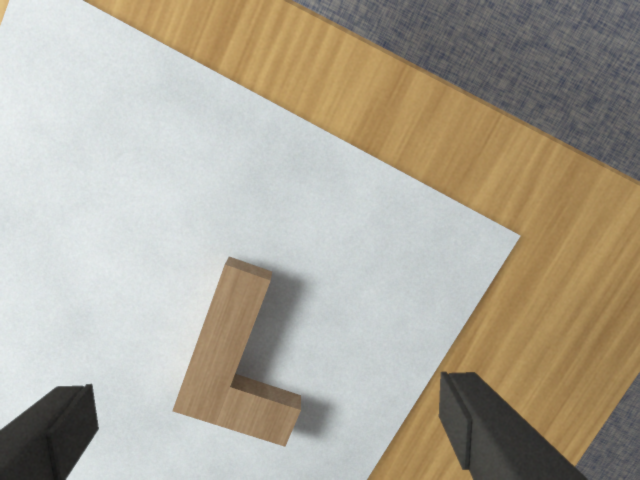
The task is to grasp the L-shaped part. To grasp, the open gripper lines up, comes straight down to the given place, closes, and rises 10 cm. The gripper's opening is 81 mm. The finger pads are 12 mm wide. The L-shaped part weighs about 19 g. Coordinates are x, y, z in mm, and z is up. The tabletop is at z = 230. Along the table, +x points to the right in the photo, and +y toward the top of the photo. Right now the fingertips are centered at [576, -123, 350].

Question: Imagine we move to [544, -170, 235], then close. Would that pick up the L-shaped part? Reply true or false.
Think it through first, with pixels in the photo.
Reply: Open fingertips: [135, 359] and [305, 353]
Their height above the table: 5 mm
Way in: clear.
The fingers overlap it by 8 mm from their tips.
Width at the pads: 27 mm
Once gripped, the pads press on it about 5° from head-on.
Weight: about 19 g
Center of mass: [234, 363], 8 mm horizontally from the middle of where it's gripped
The pads can hold that.
Answer: true
